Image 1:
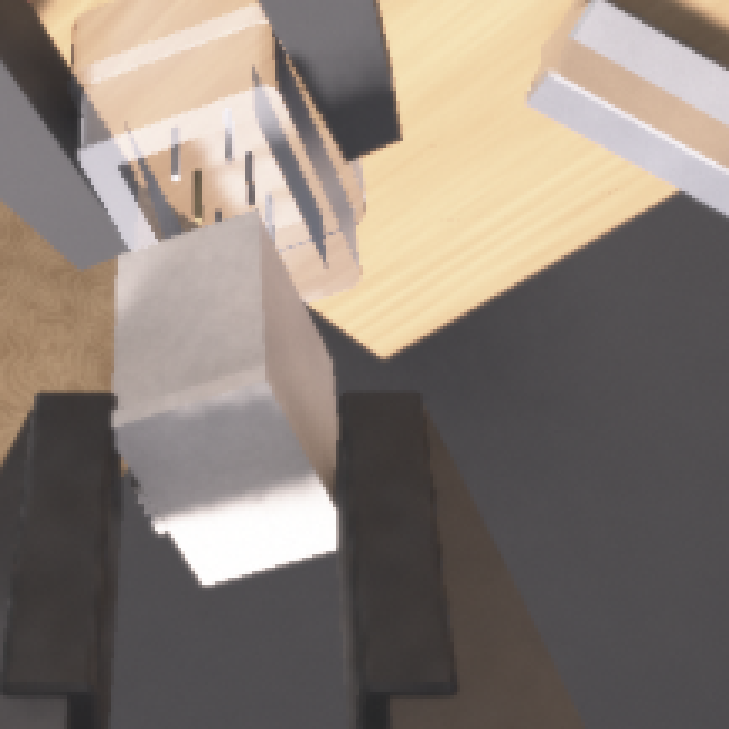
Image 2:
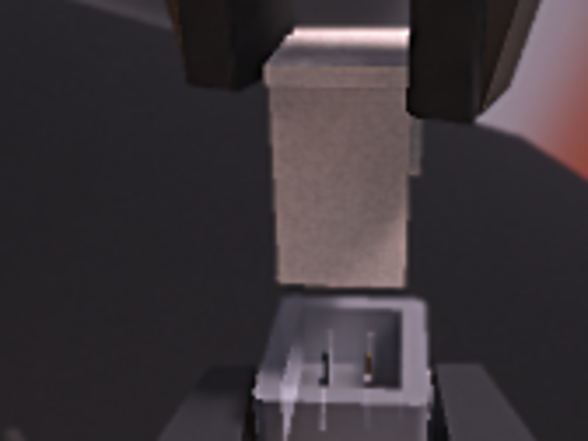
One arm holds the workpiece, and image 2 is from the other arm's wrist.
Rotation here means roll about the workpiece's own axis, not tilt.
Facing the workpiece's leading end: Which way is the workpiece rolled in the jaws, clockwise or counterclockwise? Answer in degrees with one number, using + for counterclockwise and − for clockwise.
-21.9
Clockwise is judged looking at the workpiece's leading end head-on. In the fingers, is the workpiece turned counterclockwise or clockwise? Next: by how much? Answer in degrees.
21.9 degrees clockwise
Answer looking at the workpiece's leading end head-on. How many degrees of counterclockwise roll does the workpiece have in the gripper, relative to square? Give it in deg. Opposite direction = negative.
-21.9
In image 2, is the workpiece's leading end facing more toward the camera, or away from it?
Away
